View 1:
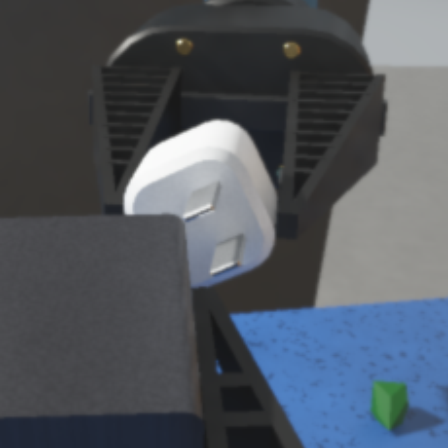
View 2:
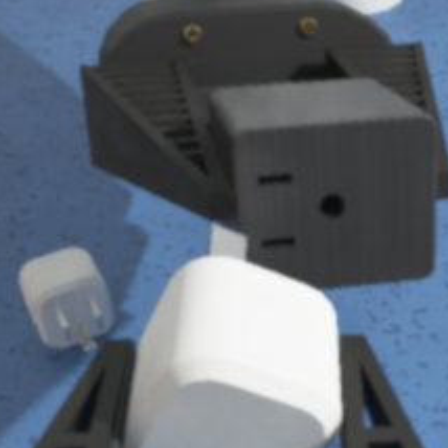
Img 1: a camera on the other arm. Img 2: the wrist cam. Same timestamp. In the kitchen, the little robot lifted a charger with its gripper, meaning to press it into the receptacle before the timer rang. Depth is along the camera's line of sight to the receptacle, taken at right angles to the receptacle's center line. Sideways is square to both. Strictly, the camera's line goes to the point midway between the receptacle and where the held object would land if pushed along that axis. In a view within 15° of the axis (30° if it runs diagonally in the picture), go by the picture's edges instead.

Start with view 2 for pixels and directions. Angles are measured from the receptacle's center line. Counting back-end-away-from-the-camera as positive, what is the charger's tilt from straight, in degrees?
12 degrees
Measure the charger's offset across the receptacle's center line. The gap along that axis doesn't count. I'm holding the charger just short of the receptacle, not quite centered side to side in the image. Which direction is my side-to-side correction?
Rightward.
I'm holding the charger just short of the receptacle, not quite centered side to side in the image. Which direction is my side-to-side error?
Leftward.
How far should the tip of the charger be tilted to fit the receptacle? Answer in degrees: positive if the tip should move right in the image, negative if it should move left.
-16°
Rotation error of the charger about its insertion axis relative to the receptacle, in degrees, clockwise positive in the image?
+27
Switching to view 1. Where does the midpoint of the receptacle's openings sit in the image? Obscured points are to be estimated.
(113,287)
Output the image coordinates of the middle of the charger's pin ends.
(188,251)
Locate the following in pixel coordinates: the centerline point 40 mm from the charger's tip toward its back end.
(207,192)
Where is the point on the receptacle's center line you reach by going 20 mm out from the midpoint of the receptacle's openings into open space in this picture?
(113,222)
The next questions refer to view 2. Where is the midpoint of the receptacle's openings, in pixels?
(302,209)
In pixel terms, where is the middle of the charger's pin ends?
(240,269)
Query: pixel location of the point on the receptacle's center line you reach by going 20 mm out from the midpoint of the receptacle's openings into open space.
(322,239)
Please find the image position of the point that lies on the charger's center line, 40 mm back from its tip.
(231,426)
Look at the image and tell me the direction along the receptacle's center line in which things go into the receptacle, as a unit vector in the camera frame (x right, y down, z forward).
[-0.18, -0.38, 0.91]
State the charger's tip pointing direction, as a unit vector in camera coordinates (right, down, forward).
[-0.01, -0.65, 0.76]
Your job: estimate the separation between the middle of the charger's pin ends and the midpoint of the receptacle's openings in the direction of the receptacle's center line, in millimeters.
17 mm
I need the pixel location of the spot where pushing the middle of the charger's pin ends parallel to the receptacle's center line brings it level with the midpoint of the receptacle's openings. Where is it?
(229,242)
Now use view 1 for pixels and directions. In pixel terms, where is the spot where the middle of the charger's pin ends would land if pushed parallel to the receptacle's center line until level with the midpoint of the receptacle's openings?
(194,306)
